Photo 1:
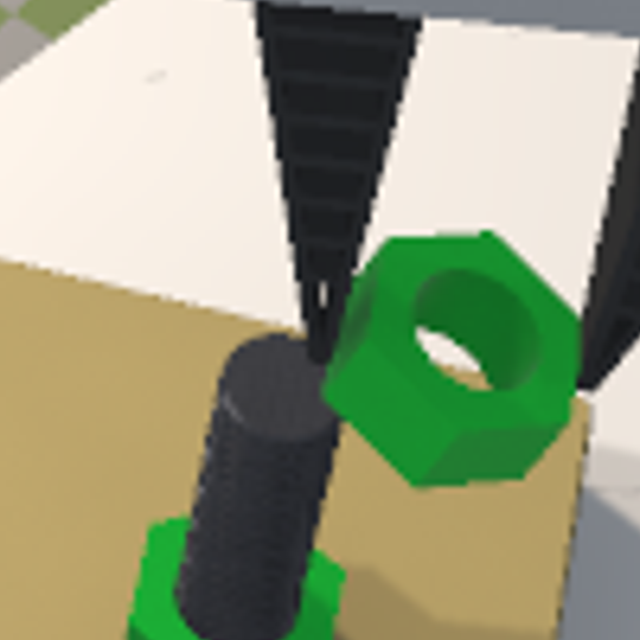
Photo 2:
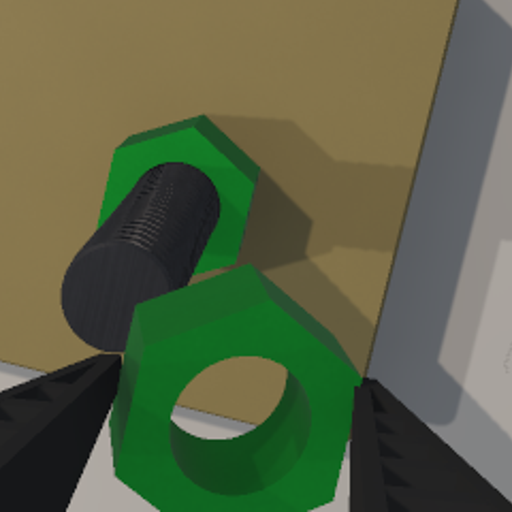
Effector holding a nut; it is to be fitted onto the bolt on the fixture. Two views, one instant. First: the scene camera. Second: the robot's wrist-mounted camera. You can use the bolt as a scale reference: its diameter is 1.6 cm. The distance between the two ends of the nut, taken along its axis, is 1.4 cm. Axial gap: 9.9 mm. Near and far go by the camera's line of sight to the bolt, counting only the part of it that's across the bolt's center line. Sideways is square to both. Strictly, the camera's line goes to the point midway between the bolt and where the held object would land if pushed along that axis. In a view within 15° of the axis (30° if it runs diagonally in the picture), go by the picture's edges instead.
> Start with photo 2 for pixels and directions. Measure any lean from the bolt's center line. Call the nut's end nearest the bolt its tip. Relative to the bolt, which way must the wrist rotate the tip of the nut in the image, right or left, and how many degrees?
Right, 14 degrees
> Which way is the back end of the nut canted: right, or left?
It's canted right.
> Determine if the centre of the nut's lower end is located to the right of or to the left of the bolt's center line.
Right
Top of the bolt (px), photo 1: (284, 385)
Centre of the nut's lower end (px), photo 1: (429, 389)
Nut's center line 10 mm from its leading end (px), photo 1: (464, 345)
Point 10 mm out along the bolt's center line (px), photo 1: (294, 338)
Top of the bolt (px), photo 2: (116, 298)
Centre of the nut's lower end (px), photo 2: (223, 376)
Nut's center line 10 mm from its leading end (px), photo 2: (236, 412)
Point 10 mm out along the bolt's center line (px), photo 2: (99, 325)
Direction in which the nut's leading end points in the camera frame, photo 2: [-0.22, -0.08, 0.97]
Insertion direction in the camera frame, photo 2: [0.04, -0.07, 1.00]
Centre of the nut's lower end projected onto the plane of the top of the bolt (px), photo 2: (232, 346)
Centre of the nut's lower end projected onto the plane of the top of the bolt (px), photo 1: (417, 435)
